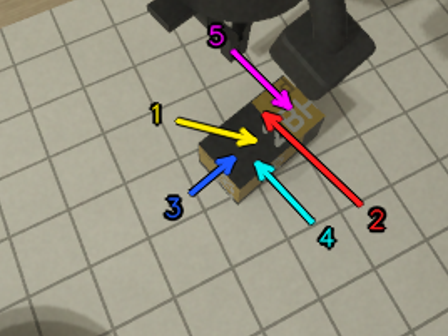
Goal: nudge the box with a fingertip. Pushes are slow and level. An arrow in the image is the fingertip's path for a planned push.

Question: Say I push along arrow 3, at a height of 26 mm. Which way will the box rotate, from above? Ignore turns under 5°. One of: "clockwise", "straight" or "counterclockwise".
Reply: straight
